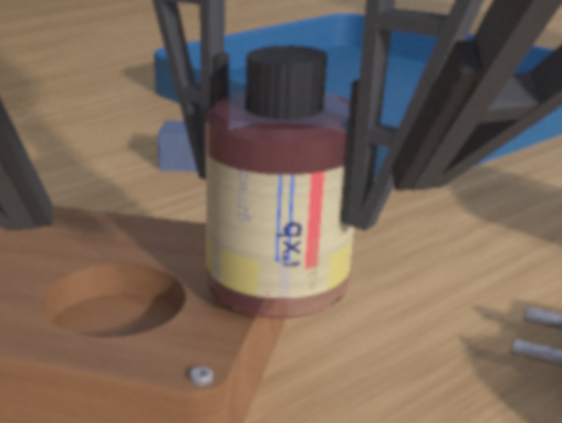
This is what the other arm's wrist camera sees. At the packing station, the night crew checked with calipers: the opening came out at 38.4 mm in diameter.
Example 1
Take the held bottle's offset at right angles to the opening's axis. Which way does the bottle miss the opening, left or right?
right
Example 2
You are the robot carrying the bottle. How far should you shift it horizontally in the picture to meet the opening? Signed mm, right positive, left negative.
-42.5 mm
